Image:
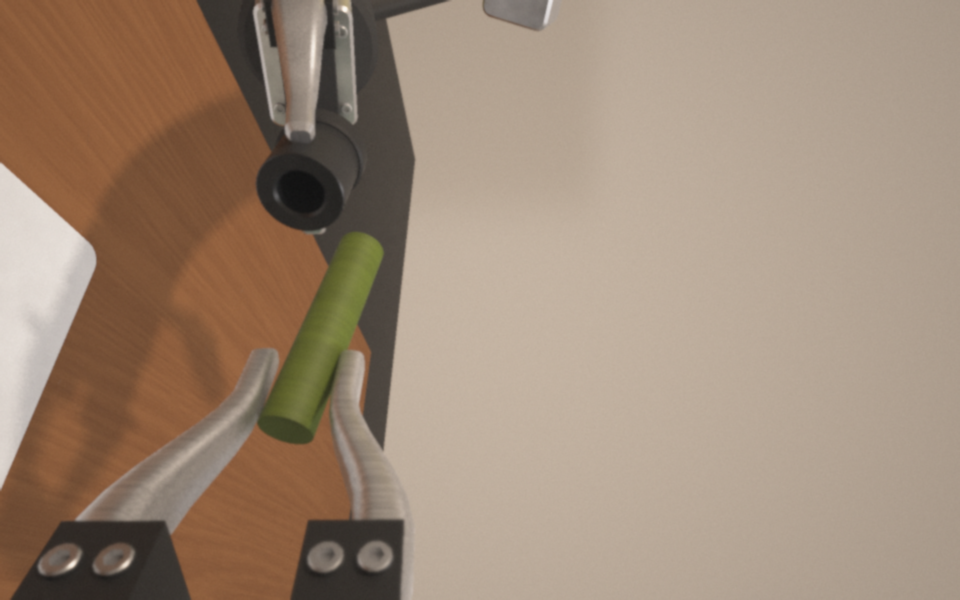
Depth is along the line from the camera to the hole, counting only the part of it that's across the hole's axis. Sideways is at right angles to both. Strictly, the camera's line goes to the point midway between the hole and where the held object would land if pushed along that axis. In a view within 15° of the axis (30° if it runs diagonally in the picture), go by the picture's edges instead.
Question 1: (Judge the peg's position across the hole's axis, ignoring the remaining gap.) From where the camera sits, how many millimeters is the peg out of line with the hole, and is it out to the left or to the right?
24.2 mm, to the right
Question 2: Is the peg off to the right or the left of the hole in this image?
The right
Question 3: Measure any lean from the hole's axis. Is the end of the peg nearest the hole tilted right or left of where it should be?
right
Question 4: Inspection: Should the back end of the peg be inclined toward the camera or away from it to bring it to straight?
The back end should be inclined 13° toward the camera.
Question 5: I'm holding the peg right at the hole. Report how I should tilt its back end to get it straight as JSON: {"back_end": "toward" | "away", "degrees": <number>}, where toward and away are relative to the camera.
{"back_end": "toward", "degrees": 13}
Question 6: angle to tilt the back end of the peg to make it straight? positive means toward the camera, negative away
+13°
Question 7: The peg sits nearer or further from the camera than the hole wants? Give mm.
Further, 6.9 mm.
